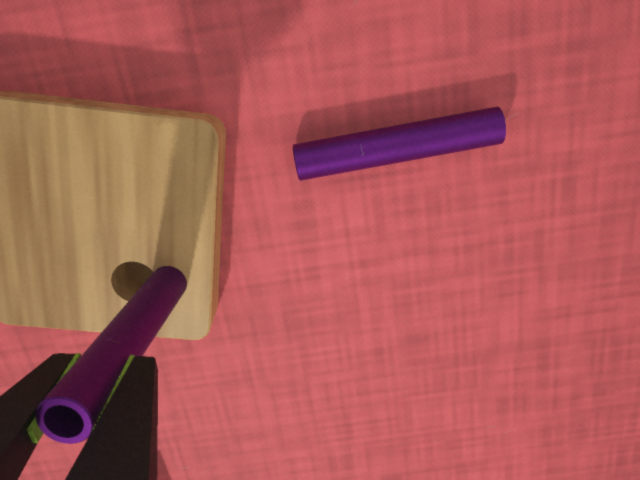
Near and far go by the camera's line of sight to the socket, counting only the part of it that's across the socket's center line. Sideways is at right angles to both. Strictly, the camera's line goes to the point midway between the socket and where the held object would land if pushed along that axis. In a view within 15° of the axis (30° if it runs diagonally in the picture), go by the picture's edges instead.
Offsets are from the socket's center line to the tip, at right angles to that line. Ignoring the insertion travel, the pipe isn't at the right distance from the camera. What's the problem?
It's too close to the camera.
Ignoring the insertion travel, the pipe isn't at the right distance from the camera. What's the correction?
Move it farther from the camera.
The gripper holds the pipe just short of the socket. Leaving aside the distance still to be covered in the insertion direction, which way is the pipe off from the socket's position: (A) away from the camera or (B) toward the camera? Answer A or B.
B
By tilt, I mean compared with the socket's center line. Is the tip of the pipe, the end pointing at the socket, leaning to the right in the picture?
Yes
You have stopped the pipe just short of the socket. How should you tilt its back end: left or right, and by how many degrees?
Right, 3.1°
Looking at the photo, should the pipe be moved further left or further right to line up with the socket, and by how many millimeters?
Further left, 10.5 mm
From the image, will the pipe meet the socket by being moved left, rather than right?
Yes
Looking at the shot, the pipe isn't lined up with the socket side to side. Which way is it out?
Right
